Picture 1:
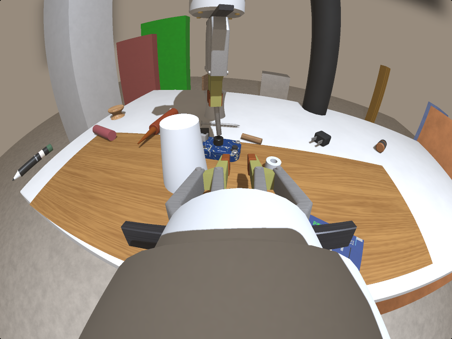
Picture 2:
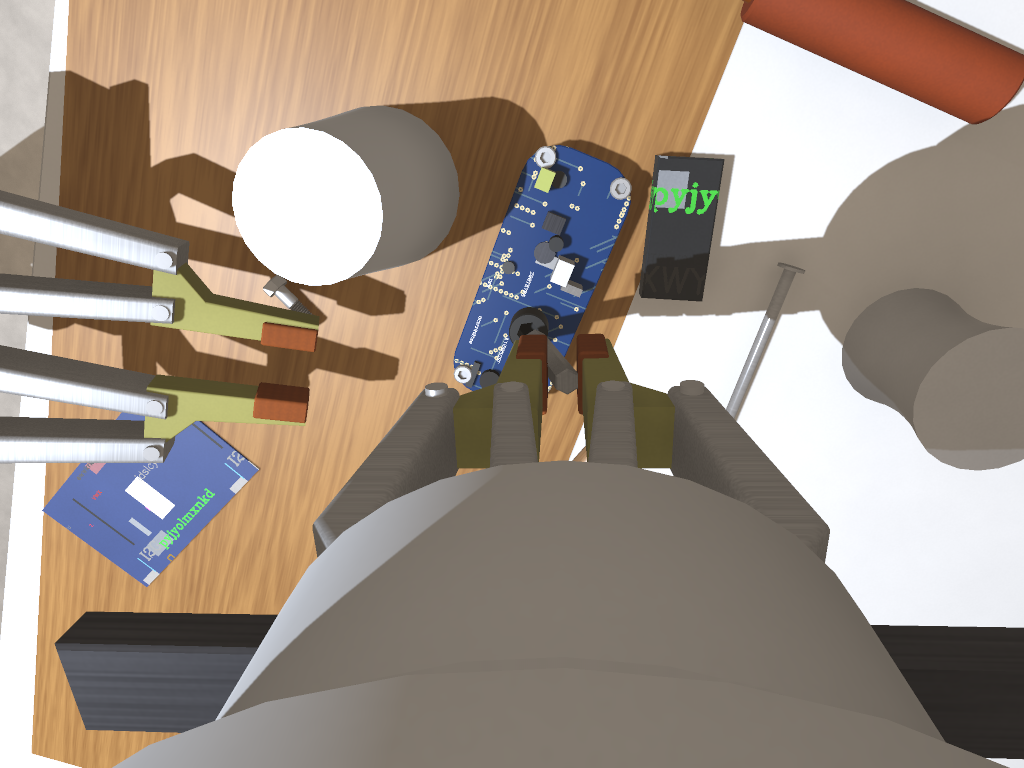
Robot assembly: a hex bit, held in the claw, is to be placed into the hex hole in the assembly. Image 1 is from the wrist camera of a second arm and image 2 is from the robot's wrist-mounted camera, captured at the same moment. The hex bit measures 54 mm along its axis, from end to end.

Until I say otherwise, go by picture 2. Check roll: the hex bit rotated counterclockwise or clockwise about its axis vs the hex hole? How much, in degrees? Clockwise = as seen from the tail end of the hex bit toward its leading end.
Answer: 23° counterclockwise
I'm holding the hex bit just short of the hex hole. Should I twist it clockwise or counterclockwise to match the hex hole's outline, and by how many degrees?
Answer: Clockwise, 23 degrees.
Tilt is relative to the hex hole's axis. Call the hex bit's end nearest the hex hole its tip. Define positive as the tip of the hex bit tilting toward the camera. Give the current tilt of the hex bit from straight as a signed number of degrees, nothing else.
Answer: -7
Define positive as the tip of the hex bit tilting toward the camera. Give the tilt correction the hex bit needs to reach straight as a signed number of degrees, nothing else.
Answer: 7
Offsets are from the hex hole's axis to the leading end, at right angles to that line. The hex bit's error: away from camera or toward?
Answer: Away from the camera.
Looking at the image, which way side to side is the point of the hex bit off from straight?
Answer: Left
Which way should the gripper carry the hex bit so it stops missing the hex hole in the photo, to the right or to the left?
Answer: It should carry it to the left.
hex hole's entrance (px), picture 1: (218, 137)
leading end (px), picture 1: (219, 134)
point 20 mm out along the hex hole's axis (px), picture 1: (218, 123)
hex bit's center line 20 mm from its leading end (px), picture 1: (217, 120)
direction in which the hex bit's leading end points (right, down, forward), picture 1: [0.08, 0.86, 0.50]
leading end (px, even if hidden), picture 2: (535, 339)
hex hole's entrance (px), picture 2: (528, 332)
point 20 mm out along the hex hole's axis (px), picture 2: (525, 351)
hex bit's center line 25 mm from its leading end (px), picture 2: (547, 355)
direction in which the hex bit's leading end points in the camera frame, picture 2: [-0.12, -0.27, 0.96]
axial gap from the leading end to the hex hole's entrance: 3 mm
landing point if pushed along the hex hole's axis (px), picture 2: (535, 336)
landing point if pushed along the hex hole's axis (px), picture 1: (219, 136)
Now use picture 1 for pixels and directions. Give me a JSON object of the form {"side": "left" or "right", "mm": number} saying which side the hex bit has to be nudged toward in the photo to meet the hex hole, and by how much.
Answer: {"side": "left", "mm": 1}
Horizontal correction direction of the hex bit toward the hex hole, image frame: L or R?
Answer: L
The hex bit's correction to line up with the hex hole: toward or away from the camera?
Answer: Toward
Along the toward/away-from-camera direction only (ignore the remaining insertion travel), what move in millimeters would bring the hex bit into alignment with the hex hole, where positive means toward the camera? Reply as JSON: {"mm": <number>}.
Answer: {"mm": 3}
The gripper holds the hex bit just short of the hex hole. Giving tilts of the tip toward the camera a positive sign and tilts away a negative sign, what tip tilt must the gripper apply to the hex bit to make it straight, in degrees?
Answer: -10°
